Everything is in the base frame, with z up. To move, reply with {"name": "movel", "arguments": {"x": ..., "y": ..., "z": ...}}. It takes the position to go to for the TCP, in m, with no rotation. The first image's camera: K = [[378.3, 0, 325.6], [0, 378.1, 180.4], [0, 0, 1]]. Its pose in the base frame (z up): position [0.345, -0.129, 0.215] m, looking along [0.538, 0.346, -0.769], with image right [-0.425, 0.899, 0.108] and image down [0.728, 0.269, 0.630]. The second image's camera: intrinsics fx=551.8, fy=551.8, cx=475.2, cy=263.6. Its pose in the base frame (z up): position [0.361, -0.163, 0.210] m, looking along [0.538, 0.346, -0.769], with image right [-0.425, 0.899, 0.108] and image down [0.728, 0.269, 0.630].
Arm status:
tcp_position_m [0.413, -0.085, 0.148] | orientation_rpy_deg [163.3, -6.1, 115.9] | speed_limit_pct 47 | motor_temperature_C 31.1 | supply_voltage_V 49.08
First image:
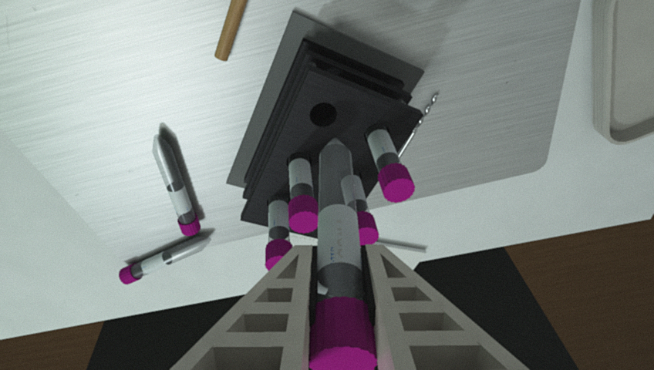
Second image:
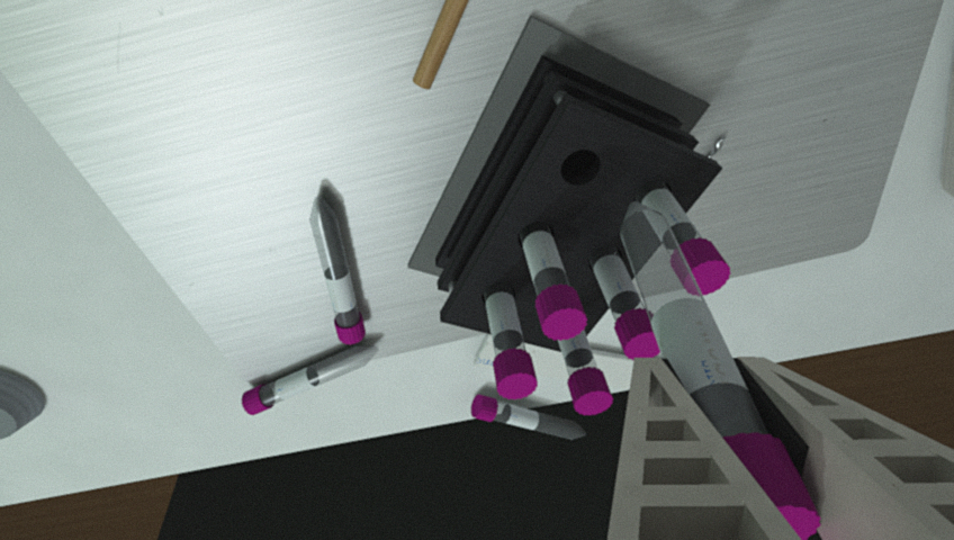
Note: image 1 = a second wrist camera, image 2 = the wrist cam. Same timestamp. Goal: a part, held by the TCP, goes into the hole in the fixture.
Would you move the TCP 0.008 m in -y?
{"name": "movel", "arguments": {"x": 0.413, "y": -0.093, "z": 0.148}}
